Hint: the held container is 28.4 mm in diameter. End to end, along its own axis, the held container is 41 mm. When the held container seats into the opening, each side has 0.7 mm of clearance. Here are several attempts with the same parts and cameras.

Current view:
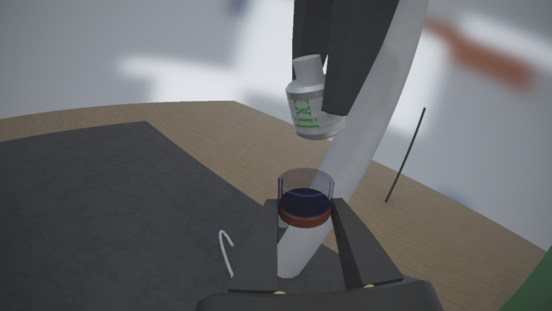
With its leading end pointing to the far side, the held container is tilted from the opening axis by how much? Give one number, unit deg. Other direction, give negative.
8

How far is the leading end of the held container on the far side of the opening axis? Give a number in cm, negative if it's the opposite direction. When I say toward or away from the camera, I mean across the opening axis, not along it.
0.4

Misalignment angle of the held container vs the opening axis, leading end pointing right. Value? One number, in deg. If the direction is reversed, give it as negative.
13

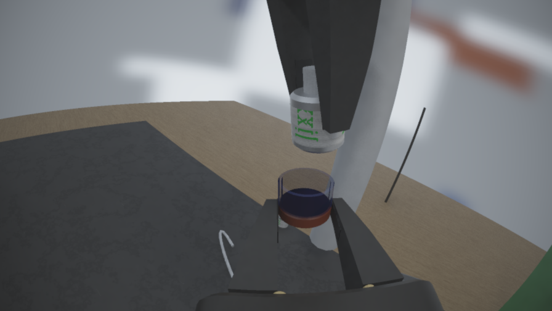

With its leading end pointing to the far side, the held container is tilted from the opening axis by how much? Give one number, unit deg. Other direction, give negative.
5

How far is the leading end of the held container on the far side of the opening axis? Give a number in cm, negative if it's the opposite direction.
-0.1

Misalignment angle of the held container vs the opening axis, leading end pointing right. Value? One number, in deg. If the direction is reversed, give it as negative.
3

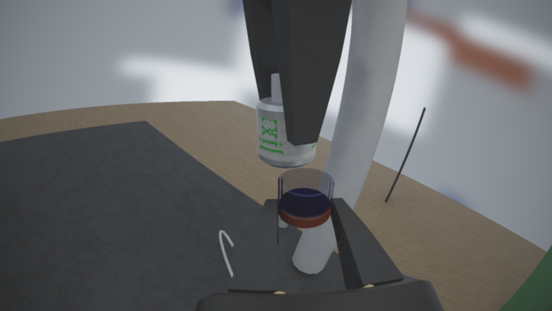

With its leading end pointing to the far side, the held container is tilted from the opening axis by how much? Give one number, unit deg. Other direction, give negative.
0

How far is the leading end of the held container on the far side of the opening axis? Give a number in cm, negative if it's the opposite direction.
-1.5

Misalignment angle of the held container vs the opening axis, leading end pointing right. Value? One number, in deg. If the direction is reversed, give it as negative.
0

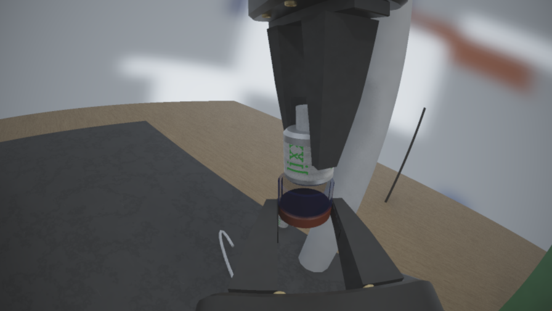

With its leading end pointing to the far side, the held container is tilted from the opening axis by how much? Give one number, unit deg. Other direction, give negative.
-4

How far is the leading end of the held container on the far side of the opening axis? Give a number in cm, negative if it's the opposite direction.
-0.2

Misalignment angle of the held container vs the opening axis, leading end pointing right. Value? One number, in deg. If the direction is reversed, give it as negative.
2

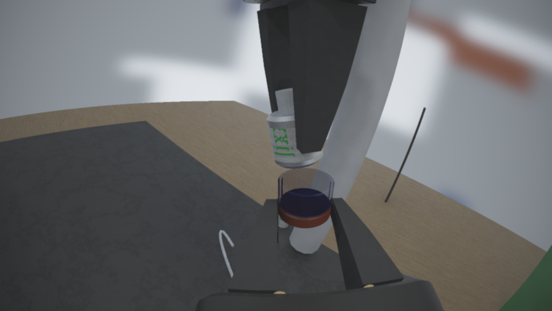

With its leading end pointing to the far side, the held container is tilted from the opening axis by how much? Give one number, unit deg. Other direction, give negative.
-3

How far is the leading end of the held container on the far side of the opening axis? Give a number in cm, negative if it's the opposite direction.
0.2

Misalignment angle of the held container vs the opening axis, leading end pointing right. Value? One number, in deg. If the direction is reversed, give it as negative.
9

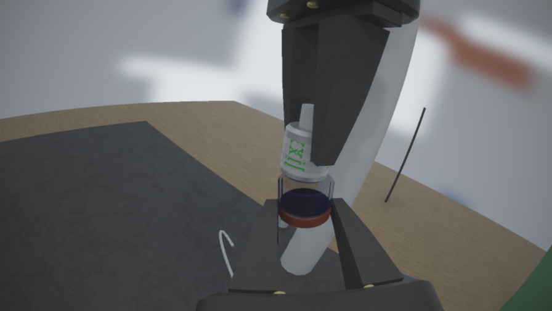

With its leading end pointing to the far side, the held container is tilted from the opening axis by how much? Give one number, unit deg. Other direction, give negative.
-4

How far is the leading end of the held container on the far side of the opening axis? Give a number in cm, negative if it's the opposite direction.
0.2

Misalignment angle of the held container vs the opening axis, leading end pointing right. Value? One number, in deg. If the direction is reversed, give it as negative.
-7

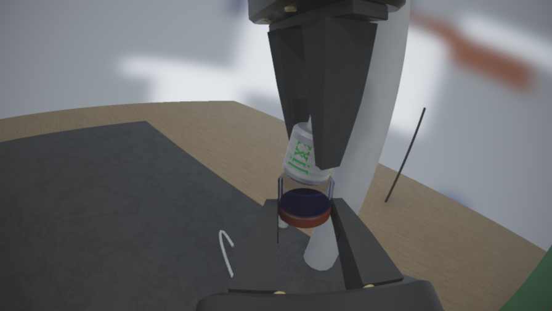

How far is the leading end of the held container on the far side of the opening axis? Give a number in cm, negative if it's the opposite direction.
0.2

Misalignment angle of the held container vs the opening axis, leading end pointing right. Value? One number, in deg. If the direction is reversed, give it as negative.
-14

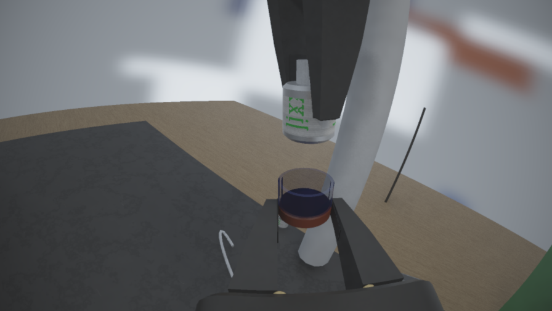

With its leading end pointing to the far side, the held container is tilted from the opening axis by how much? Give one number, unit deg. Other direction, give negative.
0

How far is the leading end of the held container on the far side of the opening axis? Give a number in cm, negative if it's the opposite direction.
0.0

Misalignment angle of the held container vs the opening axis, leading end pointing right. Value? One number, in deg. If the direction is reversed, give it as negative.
0
